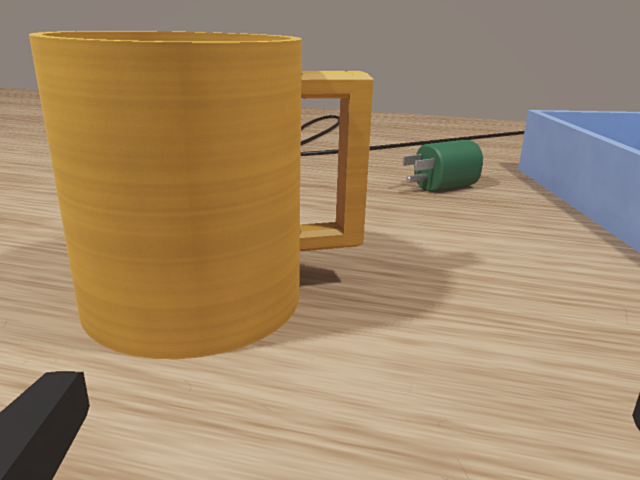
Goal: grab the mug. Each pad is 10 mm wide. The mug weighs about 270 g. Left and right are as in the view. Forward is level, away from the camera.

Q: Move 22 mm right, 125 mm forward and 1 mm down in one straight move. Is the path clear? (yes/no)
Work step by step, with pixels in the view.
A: Path of the gripper's tip: [363, 393] to [395, 195]
Height above the table: 43 mm to 42 mm
After 74 mm, a finger hits the mug at [207, 229].
Answer: no

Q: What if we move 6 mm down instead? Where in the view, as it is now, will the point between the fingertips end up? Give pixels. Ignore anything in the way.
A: [361, 418]

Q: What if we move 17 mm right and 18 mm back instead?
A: [478, 470]

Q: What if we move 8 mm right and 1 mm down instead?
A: [404, 397]

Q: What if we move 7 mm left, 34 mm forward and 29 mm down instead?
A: [320, 397]

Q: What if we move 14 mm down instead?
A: [359, 449]

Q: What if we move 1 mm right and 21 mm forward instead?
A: [358, 332]
